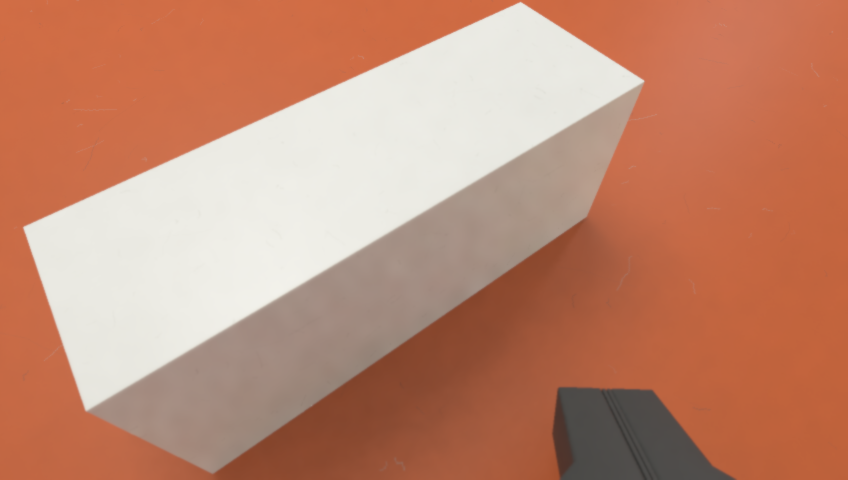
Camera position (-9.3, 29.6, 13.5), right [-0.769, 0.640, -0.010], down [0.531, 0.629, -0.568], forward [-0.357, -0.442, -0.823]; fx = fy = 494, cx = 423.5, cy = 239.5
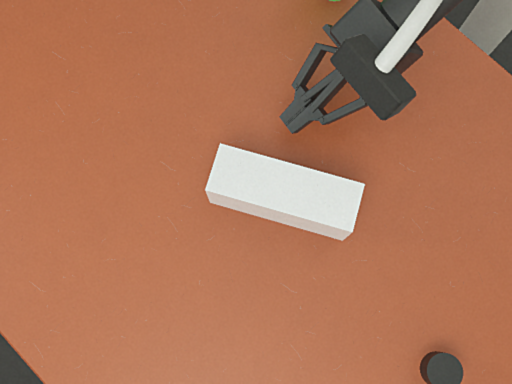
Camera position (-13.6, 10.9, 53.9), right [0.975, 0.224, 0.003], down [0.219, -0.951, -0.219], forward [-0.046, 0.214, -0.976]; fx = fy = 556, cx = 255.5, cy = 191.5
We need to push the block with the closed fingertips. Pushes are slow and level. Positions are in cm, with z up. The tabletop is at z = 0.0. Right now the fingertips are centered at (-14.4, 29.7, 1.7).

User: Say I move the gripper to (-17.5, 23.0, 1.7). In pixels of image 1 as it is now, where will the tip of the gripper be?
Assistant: (492, 181)

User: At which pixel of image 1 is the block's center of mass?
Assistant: (378, 220)

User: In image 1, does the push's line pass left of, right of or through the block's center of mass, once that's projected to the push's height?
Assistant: Right of it

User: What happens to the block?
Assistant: It slides, and turns counterclockwise by about 20° (seen from above).

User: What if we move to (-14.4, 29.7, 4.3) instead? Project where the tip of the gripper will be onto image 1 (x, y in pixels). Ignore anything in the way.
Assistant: (640, 375)
